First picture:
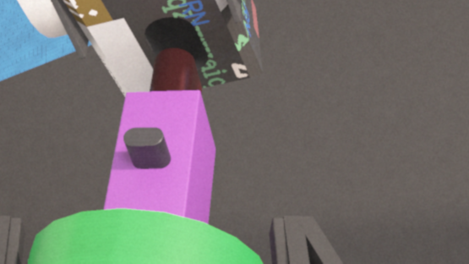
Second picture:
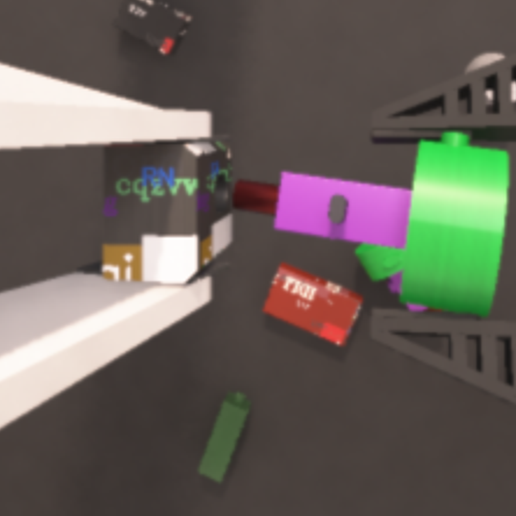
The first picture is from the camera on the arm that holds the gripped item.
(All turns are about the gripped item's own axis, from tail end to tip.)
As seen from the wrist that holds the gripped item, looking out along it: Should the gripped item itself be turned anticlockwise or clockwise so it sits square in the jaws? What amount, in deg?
12° clockwise

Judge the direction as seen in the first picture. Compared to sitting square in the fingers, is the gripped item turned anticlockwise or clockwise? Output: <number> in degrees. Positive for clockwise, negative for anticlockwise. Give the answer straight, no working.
-12
